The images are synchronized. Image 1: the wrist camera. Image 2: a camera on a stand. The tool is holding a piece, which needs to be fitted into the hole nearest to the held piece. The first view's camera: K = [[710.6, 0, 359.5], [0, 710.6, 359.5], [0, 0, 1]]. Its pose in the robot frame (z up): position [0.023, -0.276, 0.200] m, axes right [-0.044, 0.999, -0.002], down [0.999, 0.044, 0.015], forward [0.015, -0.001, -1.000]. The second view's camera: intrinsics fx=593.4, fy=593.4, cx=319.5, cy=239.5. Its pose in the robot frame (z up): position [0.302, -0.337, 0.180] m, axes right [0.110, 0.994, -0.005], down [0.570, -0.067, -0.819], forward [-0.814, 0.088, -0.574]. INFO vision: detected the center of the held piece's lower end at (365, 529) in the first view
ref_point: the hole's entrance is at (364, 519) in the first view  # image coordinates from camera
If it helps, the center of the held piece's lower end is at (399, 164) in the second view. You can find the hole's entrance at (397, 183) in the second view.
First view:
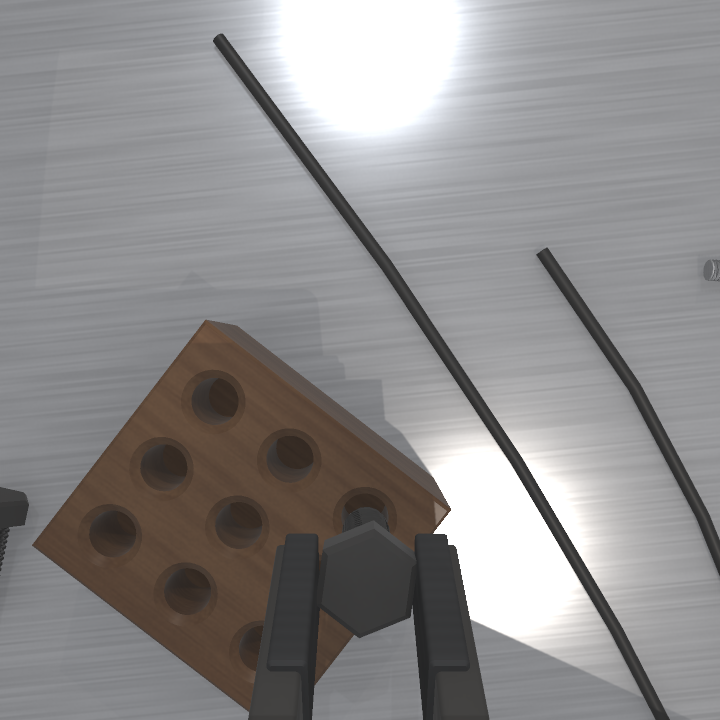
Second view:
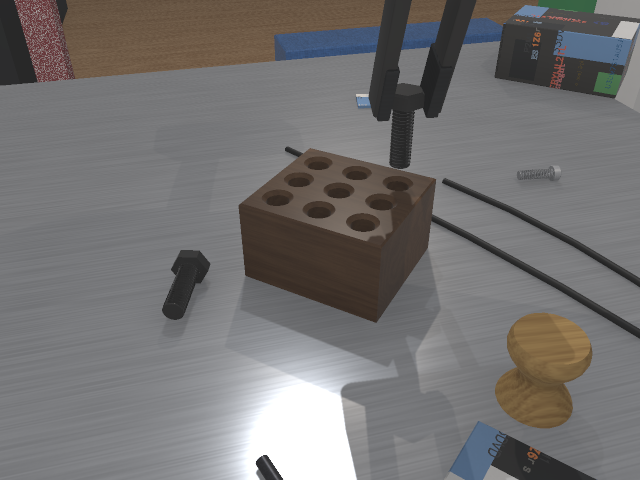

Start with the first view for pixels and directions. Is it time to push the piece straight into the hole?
Yes. It's lined up and straight, so slide it straight in.

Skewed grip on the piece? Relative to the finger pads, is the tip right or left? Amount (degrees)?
0°

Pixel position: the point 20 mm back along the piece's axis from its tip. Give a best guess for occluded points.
(366, 556)

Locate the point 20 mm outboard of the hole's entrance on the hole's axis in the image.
(365, 543)

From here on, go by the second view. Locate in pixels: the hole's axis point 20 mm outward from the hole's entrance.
(400, 144)

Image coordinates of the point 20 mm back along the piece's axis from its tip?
(402, 124)

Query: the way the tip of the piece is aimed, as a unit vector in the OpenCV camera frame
[0.01, 0.82, 0.57]

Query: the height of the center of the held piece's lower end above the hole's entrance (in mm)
10.0

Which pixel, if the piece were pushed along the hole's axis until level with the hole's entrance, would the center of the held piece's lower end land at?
(398, 183)

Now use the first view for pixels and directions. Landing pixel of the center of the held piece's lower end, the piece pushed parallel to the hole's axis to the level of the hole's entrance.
(365, 518)
